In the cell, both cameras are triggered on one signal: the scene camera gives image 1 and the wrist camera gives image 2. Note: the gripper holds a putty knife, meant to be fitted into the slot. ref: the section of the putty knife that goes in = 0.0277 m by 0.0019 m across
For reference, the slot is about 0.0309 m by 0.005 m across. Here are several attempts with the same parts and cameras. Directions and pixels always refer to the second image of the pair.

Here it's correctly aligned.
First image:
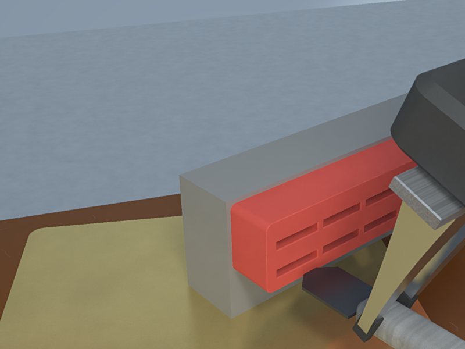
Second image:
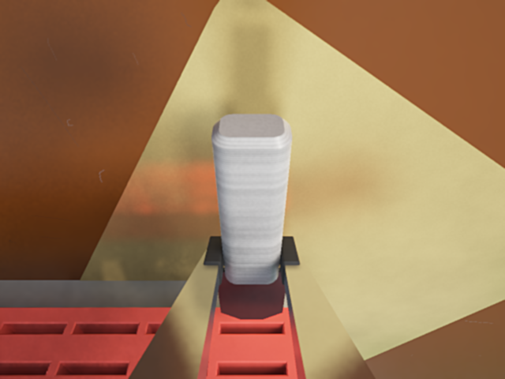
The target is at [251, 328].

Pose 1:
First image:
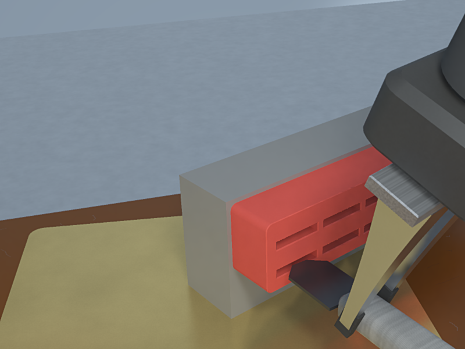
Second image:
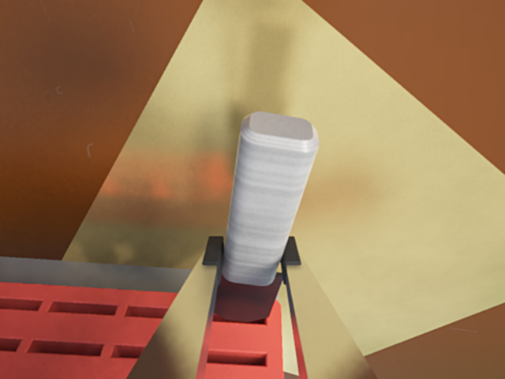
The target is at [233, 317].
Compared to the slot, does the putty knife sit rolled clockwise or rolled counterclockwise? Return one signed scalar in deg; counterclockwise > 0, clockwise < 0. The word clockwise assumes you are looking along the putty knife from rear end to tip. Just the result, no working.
-2
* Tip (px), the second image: [236, 319]
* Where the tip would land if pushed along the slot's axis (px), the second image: [236, 322]
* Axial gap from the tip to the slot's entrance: 2.6 mm

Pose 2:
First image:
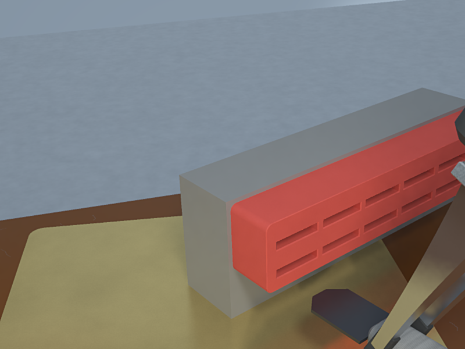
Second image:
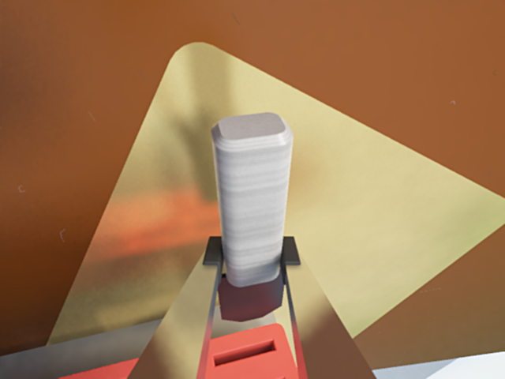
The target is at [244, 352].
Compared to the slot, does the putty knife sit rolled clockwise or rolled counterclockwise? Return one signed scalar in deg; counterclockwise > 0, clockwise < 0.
-1
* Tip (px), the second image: [251, 318]
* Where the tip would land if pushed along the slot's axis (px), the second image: [251, 339]
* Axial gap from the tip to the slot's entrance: 22.1 mm

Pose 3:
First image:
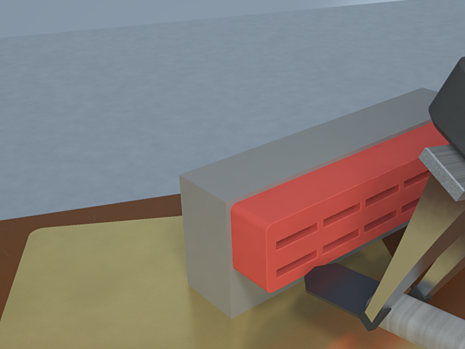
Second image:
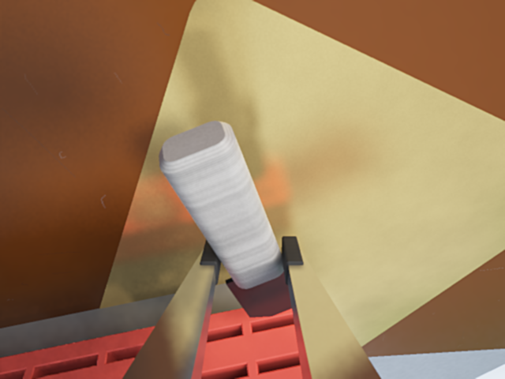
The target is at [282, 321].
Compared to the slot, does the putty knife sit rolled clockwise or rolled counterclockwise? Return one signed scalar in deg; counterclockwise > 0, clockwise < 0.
6
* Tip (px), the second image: [281, 311]
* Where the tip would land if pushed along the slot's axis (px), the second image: [282, 320]
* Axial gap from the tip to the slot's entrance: 9.7 mm

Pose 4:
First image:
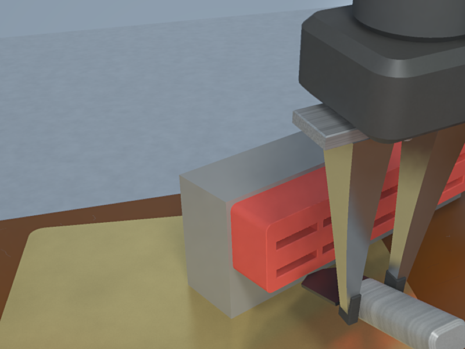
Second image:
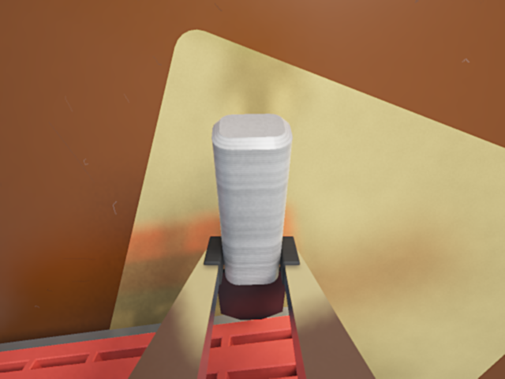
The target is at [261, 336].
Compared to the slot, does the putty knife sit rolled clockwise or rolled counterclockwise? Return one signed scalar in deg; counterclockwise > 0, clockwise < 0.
2
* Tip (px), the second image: [251, 318]
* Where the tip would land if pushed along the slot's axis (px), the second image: [256, 335]
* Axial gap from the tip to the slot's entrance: 11.8 mm
